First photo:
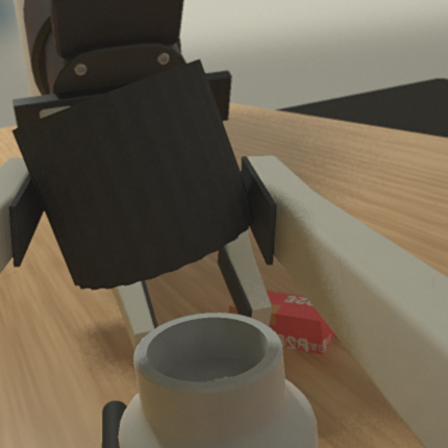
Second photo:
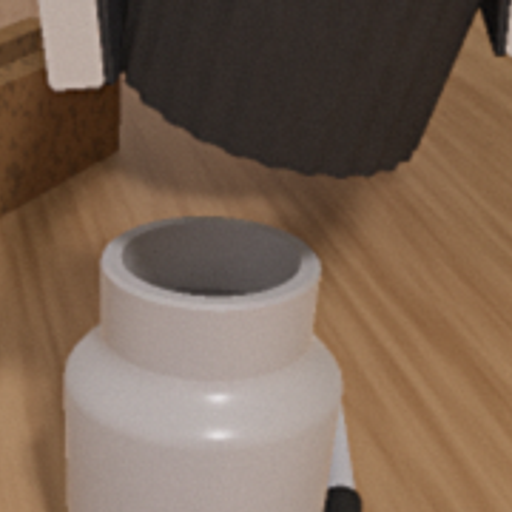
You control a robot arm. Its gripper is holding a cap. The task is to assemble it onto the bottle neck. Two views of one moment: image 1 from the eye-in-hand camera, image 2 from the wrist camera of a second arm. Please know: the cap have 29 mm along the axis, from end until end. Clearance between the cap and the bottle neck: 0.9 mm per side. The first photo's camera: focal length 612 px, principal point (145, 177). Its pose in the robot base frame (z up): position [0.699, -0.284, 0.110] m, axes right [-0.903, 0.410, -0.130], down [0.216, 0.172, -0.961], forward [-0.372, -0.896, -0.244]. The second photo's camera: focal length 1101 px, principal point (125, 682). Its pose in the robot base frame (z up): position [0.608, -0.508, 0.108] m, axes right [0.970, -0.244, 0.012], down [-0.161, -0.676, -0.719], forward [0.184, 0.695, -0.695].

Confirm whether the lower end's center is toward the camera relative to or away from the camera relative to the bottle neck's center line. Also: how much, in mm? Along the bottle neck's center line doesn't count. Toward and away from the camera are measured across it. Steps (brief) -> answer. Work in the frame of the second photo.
The second photo: lower end at (269, 91), bottle neck at (211, 257)
The first photo: lower end at (163, 245), bottle neck at (206, 346)
Let g be the gap along the axis, d the offset away from the second photo's camera, and s the offset to the right in the second photo
s ≈ 5.4 mm
In the second photo it looks 17.5 mm out along the axis: 0.92 g + 0.39 d - 0.01 s = 17.5
In the first photo it looks 18.6 mm out along the axis: 0.87 g - 0.5 d - 0.06 s = 18.6
Solving: g = 20.2 mm, d = -2.7 mm
Final answer: toward, 2.7 mm

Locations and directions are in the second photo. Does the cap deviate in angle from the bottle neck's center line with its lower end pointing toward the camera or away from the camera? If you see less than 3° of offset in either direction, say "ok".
away

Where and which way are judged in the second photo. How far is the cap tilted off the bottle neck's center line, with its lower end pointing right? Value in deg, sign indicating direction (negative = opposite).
-13
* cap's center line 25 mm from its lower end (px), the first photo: (114, 117)
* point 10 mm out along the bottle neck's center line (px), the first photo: (200, 298)
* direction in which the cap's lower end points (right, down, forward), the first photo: [0.35, 0.93, 0.13]
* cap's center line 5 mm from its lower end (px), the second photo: (284, 45)
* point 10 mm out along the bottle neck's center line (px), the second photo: (216, 175)
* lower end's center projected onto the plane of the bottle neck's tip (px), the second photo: (253, 268)
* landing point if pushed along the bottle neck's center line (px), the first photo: (176, 343)
